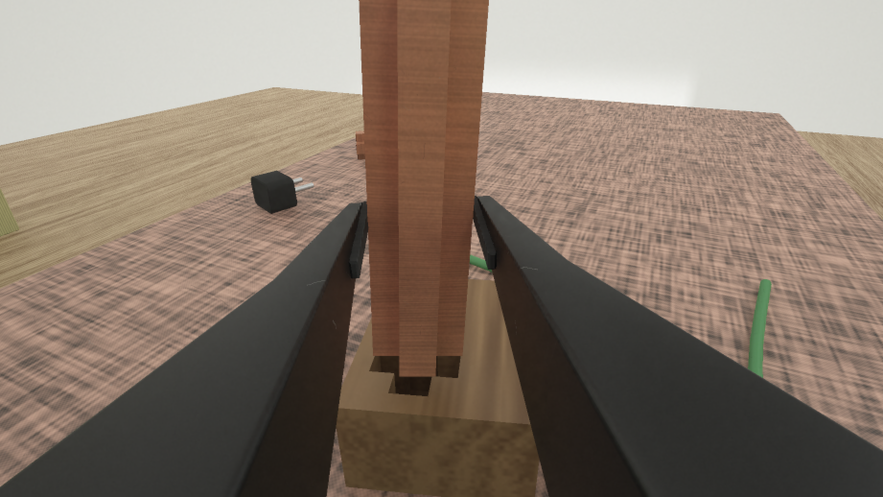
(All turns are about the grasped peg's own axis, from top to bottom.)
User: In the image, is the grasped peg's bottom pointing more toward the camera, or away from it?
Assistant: away
